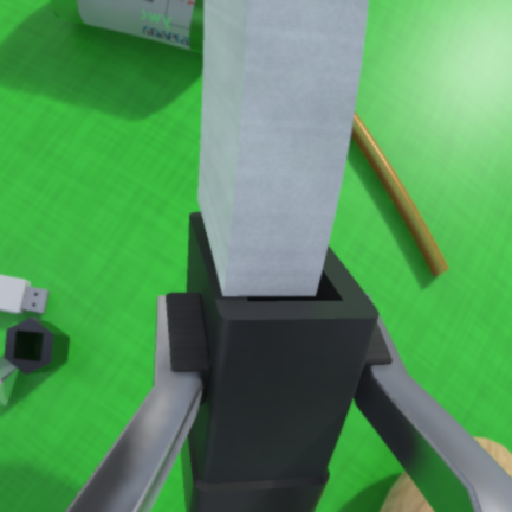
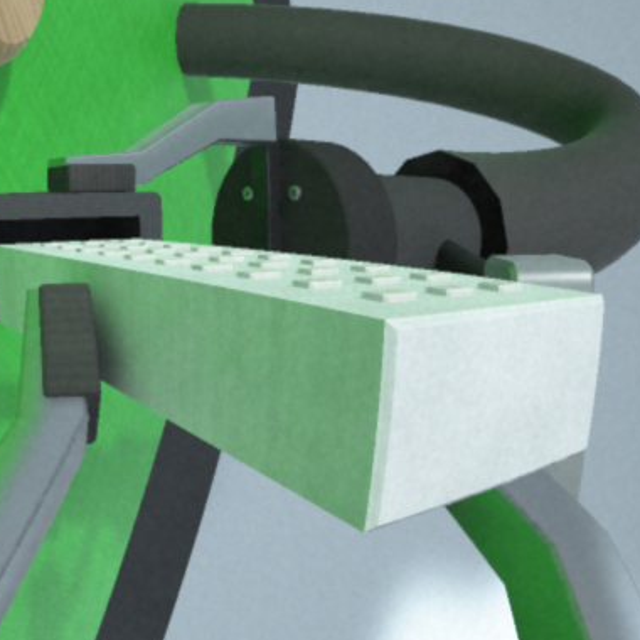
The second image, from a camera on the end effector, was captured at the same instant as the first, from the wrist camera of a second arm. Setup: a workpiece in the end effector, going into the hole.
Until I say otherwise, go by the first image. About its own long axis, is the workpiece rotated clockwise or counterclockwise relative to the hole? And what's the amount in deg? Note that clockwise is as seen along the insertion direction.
0°
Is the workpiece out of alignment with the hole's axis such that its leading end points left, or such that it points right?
left
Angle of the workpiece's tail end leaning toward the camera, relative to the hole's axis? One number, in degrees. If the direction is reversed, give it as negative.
7
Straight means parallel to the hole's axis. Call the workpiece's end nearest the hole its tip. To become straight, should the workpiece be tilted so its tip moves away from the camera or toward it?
It should be tilted so its tip moves toward the camera.
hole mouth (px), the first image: [271, 254]
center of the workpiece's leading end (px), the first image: [249, 244]
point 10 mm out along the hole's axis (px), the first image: [276, 215]
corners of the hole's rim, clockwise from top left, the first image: [214, 220], [288, 221], [343, 300], [247, 301]
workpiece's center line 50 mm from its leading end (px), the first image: [271, 23]
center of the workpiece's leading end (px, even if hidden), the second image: [69, 278]
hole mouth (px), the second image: [66, 256]
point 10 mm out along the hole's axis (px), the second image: [74, 258]
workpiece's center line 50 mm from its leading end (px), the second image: [154, 300]
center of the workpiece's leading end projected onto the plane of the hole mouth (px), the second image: [67, 277]
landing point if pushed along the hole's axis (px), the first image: [248, 254]
